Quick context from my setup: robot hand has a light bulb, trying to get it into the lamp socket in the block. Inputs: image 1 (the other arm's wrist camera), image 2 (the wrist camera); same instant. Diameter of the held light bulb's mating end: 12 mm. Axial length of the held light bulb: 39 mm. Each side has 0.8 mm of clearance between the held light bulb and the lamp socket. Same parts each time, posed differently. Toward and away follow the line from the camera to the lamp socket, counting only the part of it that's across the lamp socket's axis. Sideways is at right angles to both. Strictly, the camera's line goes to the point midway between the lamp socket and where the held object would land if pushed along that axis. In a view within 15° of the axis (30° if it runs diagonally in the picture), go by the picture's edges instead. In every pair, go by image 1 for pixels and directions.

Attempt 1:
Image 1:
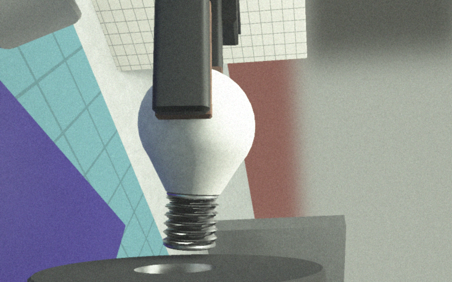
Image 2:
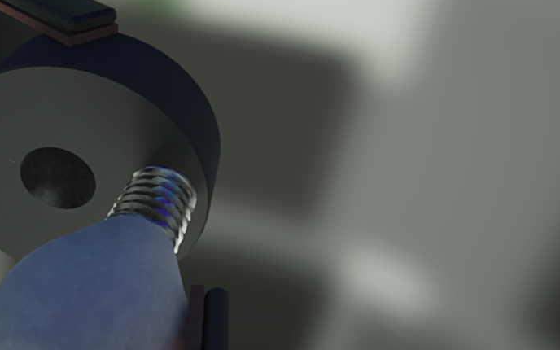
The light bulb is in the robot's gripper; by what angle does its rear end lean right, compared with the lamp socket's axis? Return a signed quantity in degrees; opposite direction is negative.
2
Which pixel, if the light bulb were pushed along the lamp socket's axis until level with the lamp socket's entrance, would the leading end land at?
(189, 257)

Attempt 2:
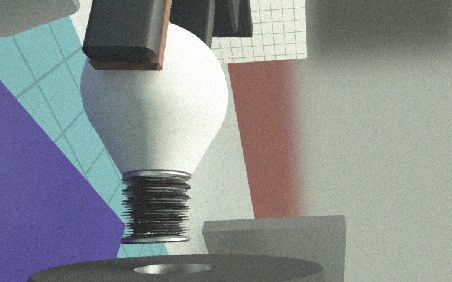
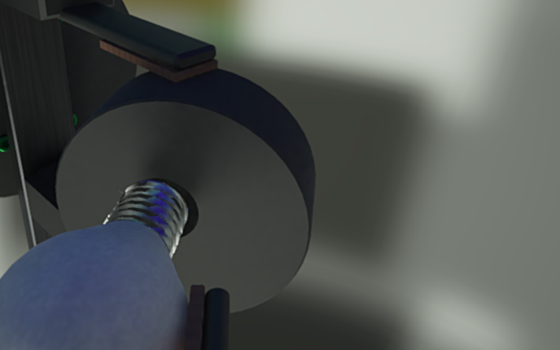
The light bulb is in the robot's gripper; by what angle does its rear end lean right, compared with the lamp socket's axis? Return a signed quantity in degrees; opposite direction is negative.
-1
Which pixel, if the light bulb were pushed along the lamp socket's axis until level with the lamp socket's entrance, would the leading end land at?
(155, 267)

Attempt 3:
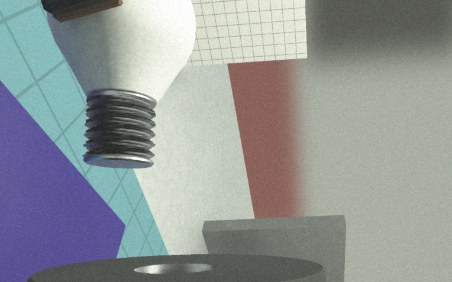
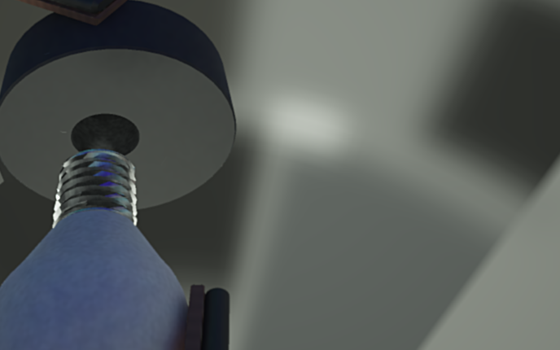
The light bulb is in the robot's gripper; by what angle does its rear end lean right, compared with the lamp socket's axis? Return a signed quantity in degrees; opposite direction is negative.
0
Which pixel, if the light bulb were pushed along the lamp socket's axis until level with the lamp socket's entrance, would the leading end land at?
(114, 267)
